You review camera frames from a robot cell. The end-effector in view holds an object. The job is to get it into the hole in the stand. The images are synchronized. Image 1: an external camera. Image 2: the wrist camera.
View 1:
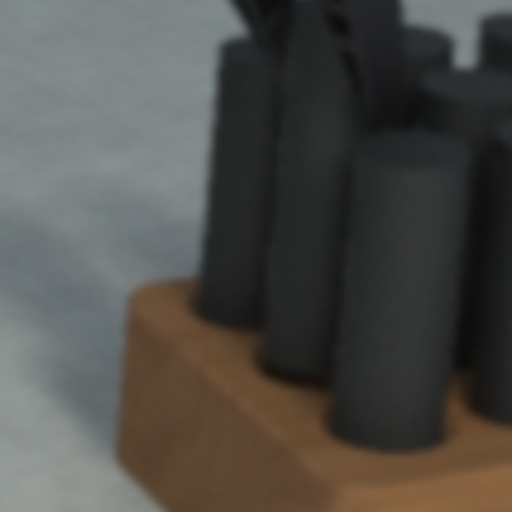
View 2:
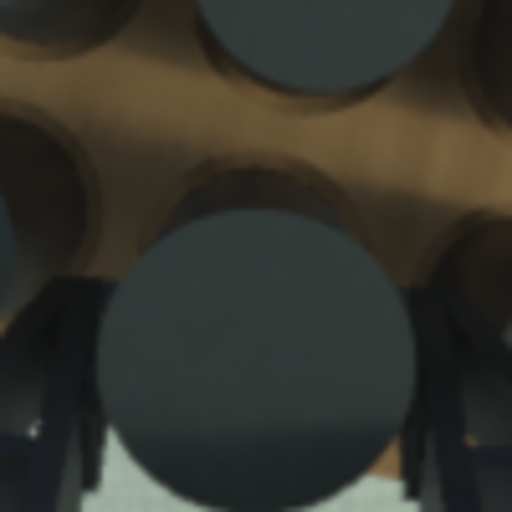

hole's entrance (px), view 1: (316, 364)
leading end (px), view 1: (317, 352)
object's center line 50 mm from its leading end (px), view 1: (340, 100)
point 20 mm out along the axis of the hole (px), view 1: (325, 264)
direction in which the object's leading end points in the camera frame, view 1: [-0.11, 0.98, 0.16]
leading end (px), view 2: (254, 268)
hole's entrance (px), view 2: (254, 265)
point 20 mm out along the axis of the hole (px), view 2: (253, 284)
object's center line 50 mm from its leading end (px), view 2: (255, 329)
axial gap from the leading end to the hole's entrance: 2 mm
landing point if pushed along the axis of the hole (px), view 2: (254, 266)
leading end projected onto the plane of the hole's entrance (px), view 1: (316, 364)
